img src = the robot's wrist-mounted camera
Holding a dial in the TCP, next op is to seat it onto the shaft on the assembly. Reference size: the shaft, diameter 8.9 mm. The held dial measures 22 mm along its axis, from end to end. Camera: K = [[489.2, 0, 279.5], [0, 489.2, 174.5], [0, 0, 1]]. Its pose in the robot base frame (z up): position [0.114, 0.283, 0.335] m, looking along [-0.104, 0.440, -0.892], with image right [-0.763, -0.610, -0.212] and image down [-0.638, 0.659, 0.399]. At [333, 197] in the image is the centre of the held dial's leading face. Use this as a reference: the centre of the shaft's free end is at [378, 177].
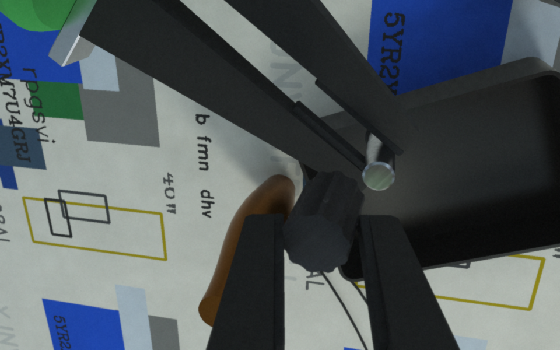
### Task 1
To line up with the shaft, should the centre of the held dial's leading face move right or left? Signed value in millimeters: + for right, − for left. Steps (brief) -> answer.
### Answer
Leading end at [333, 197], shaft at [378, 177]
Gap along the axis ≈ 9.2 mm
Pushed straight on, it lands at [337, 182]
Its miss has a component of 39.0 px left
Scale that way ≈ 3.61 px/mm
Offset = 39.0 / 3.61 = 10.8 mm
Answer: 10.8
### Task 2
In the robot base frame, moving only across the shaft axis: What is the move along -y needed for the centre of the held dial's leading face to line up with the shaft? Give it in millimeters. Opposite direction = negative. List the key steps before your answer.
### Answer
Move right ≈ 10.8 mm, along [-0.84, -0.54, 0.01]
Move to the far side ≈ -4.0 mm, along [-0.54, 0.84, -0.02]
y: 10.8 × -0.54 + -4.0 × 0.84 = -9.2 mm
Answer: 9.2
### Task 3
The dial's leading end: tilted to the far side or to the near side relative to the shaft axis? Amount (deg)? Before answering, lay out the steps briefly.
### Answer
If it were straight, the dial would be seen about 28° from end-on
It's seen about 32° from end-on
Its tail end leans 32 - 28 = 4° to the far side, so its leading end points to the near side
Answer: 4° to the near side
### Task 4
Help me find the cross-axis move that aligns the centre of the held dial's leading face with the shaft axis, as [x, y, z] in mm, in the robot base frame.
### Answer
[-6.9, -9.3, 0.1]
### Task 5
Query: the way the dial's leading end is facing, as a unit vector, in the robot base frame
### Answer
[-0.02, -0.11, -0.99]
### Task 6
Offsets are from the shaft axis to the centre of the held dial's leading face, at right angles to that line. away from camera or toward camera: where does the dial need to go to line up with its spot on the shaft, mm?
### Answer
toward camera, 4.0 mm
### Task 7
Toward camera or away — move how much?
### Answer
4.0 mm toward the camera.
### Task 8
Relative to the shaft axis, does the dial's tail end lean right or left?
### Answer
left
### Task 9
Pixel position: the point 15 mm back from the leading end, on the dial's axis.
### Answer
[321, 228]
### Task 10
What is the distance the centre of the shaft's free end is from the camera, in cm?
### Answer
13.8 cm
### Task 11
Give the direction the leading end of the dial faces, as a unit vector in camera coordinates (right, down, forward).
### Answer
[0.29, -0.45, 0.84]
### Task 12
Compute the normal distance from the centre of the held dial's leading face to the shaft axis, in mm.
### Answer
11.5
